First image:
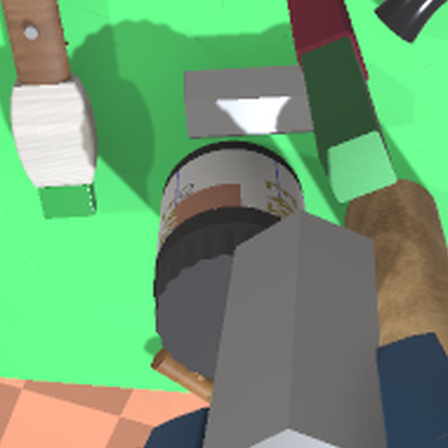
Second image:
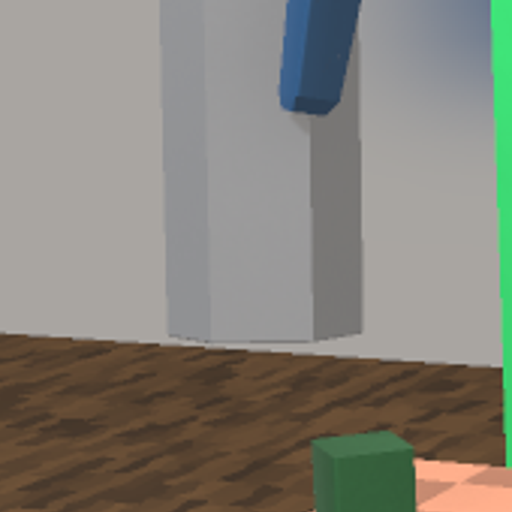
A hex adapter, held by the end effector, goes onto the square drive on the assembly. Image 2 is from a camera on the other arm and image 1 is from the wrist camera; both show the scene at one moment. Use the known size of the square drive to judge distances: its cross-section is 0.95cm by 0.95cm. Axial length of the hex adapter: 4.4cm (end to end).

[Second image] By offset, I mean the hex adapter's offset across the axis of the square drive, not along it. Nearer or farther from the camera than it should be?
farther

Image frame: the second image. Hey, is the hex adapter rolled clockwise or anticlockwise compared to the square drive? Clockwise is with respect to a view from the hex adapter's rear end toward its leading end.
Anticlockwise

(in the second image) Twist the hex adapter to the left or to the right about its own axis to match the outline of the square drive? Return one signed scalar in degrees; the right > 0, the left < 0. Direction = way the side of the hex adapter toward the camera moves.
-13

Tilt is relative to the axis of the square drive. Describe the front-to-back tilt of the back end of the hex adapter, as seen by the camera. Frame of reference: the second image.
Leaning away from the camera

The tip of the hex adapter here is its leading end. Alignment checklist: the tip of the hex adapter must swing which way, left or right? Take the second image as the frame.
right

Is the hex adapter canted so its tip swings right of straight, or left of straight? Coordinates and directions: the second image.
Left
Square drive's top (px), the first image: (357, 167)
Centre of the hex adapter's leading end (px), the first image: (307, 275)
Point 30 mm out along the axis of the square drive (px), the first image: (387, 286)
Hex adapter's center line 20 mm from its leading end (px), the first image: (303, 363)
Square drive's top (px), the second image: (362, 444)
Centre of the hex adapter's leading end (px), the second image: (265, 335)
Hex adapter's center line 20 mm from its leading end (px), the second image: (262, 161)
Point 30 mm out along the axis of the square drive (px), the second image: (349, 178)
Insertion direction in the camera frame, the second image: [0.04, 0.98, 0.19]
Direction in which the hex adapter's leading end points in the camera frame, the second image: [0.01, 1.00, 0.10]
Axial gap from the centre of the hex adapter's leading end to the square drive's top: 11.2 mm
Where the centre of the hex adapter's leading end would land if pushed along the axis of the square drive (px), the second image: (270, 429)
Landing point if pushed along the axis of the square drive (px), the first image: (301, 233)

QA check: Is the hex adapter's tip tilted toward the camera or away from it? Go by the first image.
The tip is tilted 2° away from the camera.
